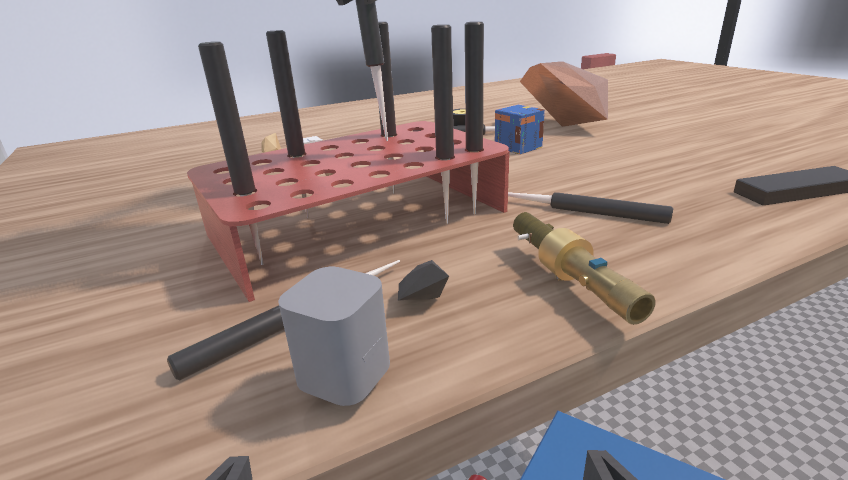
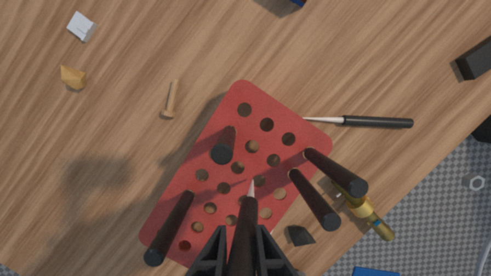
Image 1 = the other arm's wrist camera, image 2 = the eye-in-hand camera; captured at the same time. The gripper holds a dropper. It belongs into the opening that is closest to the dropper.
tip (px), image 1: (387, 140)
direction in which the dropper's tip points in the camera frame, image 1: [0.12, 0.92, 0.38]
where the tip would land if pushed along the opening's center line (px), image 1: (388, 153)
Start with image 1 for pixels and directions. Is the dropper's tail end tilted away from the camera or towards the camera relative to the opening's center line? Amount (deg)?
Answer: away, 5°
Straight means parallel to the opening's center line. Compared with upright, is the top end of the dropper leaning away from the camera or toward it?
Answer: away
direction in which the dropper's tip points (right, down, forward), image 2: [0.08, -0.13, 0.99]
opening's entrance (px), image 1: (393, 156)
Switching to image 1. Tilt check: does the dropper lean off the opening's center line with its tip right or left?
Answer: right
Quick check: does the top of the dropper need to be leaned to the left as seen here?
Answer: No.
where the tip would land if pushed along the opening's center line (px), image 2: (252, 176)
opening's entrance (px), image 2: (259, 181)
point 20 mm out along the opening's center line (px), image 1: (391, 123)
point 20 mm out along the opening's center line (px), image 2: (261, 191)
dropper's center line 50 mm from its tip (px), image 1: (373, 52)
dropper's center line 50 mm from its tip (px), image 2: (249, 209)
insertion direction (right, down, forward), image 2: [-0.03, -0.17, 0.98]
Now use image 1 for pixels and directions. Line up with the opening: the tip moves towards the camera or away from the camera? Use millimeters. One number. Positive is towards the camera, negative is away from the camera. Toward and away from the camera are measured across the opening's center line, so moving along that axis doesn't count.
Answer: 7
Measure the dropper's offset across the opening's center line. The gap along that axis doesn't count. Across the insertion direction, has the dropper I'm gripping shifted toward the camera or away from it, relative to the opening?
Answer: It has shifted away from the camera.
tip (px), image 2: (252, 180)
